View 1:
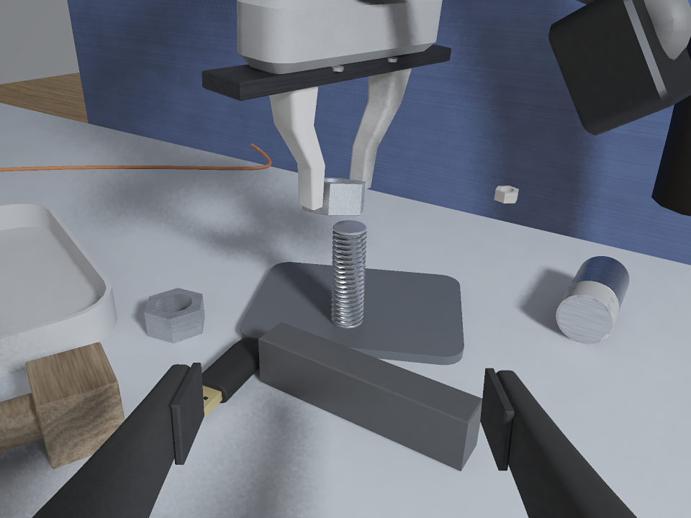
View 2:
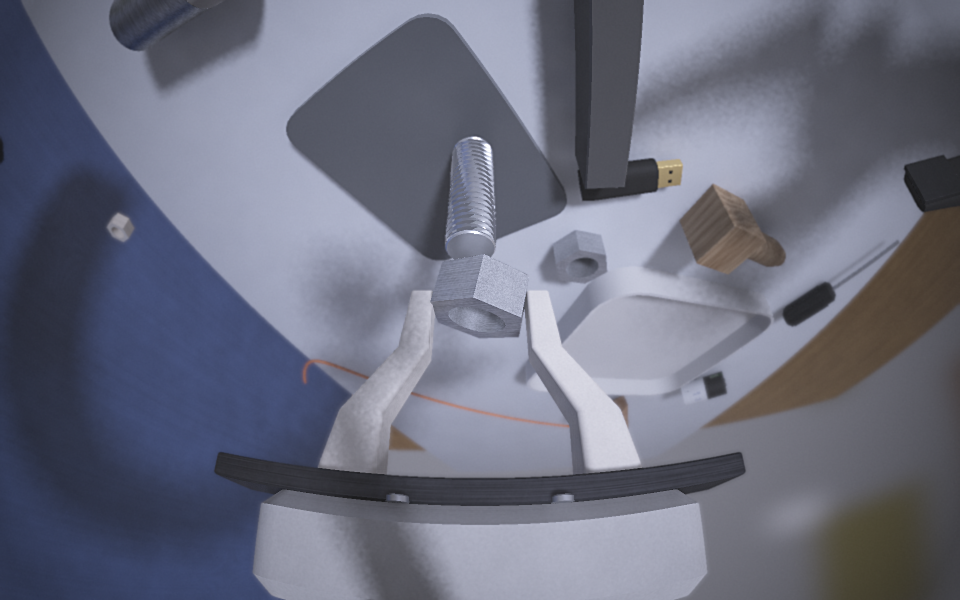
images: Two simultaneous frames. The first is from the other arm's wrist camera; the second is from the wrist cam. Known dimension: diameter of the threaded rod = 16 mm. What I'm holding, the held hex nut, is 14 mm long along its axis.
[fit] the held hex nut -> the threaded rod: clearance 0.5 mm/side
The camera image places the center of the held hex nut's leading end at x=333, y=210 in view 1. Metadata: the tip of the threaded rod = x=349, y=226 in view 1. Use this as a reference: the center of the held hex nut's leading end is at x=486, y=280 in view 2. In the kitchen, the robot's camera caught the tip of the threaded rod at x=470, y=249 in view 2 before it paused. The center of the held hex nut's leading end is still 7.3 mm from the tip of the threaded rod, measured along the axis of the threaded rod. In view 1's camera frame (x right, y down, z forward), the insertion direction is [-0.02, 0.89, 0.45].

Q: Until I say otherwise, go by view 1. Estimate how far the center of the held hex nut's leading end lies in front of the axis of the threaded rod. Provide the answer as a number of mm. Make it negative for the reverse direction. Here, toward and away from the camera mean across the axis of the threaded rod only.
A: -0.2
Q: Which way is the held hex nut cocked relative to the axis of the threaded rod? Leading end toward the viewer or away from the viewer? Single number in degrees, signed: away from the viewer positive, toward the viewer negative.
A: -13.7
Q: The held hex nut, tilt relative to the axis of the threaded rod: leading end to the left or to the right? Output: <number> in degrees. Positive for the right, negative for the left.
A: -2.6
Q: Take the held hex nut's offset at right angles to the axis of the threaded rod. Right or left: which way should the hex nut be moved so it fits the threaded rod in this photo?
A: right
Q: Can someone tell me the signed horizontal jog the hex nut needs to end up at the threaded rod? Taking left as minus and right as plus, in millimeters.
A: +7.6 mm
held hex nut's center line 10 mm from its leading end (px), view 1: x=334, y=188
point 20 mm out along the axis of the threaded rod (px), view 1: x=351, y=184
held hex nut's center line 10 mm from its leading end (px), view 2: x=479, y=309
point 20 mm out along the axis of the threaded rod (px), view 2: x=469, y=304
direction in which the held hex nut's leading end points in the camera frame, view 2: [0.21, -0.88, 0.43]
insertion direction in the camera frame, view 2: [0.00, -0.84, 0.54]
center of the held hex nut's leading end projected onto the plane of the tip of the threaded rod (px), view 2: x=485, y=261
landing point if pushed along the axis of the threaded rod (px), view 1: x=333, y=225
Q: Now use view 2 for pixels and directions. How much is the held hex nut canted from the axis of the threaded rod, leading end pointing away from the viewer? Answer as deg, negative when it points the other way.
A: -7.0
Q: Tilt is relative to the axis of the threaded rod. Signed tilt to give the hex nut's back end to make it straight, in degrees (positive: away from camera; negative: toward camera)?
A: -7.0°
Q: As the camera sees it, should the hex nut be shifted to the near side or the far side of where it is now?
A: the near side
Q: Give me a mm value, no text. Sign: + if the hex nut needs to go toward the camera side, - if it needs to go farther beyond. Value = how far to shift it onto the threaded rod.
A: 5.9
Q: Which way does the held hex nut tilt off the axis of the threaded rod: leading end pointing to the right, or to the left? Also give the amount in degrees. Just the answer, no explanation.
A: 12.1° right
